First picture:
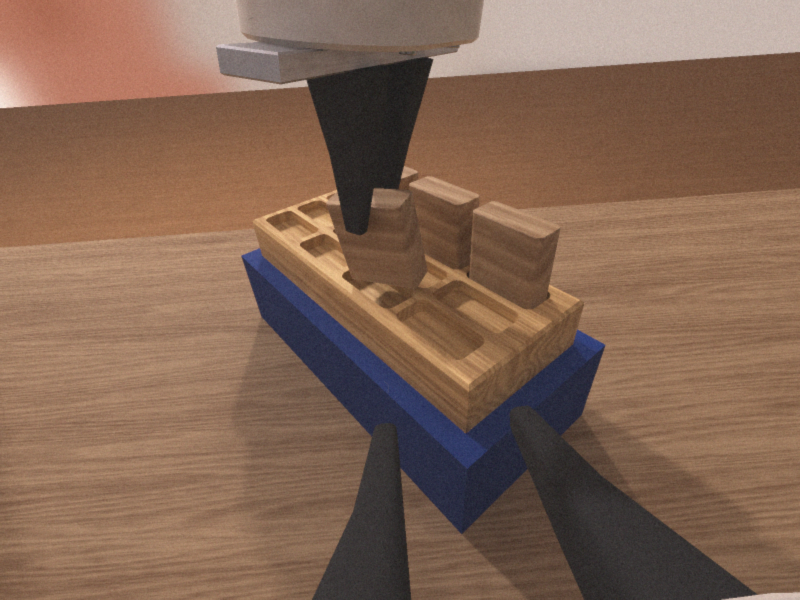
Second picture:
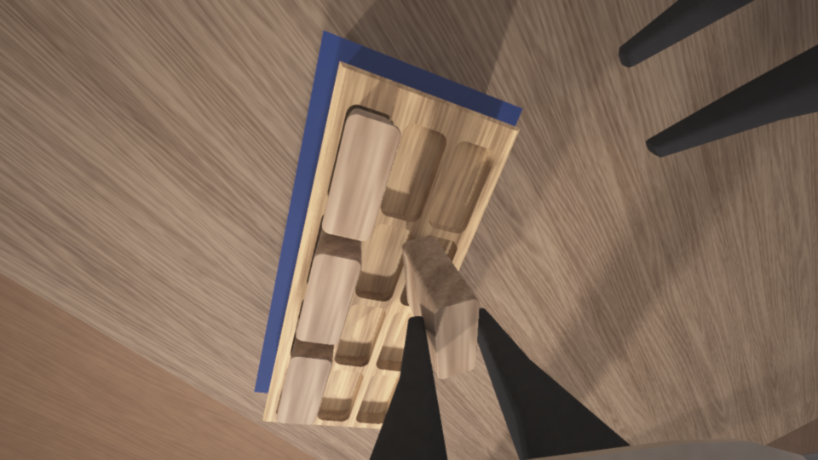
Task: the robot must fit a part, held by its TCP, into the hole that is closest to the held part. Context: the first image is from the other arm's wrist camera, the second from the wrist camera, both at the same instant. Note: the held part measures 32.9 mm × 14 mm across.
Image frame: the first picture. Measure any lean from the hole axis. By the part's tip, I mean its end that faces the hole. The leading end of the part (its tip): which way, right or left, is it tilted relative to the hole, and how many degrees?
Right, 8°

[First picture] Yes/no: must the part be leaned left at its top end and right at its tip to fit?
no

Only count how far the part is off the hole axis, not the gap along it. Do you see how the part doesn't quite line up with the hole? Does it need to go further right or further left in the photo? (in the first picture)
It needs to go further left.

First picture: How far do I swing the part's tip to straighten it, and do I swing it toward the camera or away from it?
3°, toward the camera

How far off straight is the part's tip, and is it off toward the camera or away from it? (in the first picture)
3°, away from the camera

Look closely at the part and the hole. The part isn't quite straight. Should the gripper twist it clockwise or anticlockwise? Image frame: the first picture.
clockwise

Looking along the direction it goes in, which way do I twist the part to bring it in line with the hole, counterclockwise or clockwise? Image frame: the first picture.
Twist it 24° clockwise.
